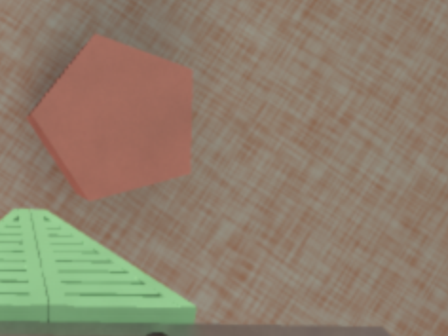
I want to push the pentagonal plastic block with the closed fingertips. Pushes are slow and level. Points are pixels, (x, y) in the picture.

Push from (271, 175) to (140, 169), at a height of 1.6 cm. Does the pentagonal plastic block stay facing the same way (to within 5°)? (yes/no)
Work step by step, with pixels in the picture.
In the picture, it goes mostly left.
The center of mass is at (110, 119).
The push's line passes below the center of mass.
Pushing left, below the center of mass, turns it clockwise.
Answer: no
